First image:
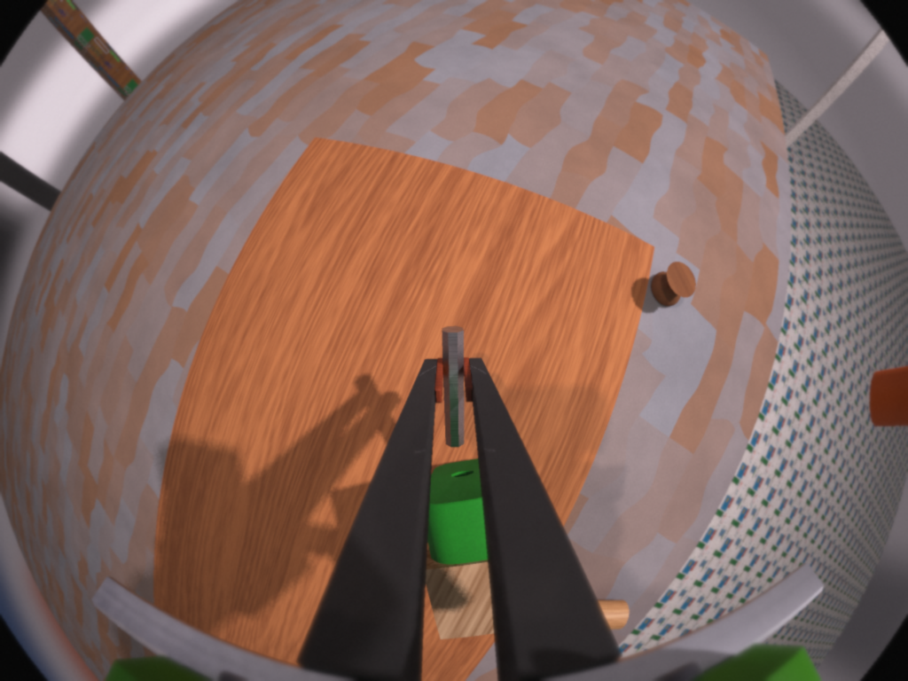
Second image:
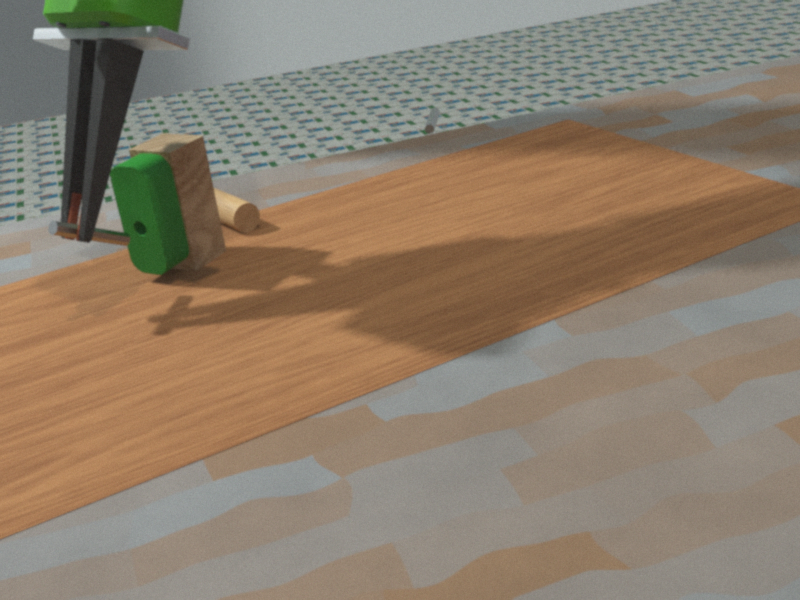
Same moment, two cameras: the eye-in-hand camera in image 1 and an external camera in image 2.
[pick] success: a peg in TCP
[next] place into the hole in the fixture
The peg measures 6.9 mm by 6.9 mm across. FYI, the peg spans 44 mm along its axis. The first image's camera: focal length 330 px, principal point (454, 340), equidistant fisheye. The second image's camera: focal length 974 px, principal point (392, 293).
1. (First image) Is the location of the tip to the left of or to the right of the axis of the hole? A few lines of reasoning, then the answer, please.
Tip at (454, 441), hole at (462, 473)
Gap along the axis ≈ 12.6 mm
Pushed straight in, it lands at (460, 473)
Its miss has a component of 2.0 px left
Scale that way ≈ 2.66 px/mm
Offset = 2.0 / 2.66 = 0.8 mm
So: Left
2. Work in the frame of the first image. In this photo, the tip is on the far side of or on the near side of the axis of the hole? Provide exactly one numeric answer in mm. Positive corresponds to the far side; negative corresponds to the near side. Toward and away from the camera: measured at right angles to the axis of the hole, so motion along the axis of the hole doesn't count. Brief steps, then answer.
The first image: tip at (454, 441), hole at (462, 473)
The second image: tip at (125, 239), hole at (140, 228)
Let g be the gap along the axis, d the offset away from the first image's camera, and s the offset to the right in the first image
s ≈ -0.8 mm
In the first image it looks 12.5 mm out along the axis: 0.98 g + 0.22 d = 12.5
In the second image it looks 1.1 mm across the axis (down is positive): 0.92 d - 0.4 s = 1.1
Solving: g = 12.6 mm, d = 0.8 mm
So: 0.8
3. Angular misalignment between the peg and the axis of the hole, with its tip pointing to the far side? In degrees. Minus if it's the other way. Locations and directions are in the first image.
30
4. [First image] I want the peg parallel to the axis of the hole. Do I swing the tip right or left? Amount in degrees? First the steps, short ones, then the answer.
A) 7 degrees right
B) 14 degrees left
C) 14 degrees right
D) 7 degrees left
Tip at (454, 441)
30 mm back along its center line: (453, 369)
If it were straight, that would be at (441, 364)
The difference has a component of 10.3 px right
At about 2.8 px/mm, that's 10.3 / 2.8 = 3.7 mm
Its tail end leans asin(3.7 / 30) = 7° that way, so its tip points left
So: A
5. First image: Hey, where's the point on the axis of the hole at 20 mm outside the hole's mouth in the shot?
(453, 422)
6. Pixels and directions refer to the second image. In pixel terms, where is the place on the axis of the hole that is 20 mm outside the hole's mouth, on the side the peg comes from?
(114, 243)
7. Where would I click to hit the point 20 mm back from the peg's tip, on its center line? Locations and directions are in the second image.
(93, 234)
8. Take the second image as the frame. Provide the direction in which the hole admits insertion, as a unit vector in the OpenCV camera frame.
[0.46, -0.44, 0.77]
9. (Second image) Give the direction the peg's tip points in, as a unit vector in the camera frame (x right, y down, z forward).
[0.58, 0.08, 0.81]
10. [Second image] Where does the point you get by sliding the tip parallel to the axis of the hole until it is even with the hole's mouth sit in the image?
(141, 230)
